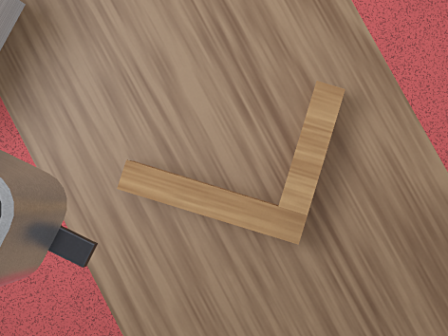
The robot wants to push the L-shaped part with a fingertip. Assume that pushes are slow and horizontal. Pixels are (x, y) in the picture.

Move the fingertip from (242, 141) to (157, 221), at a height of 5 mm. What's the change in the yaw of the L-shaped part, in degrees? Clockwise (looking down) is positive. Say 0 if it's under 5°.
-19
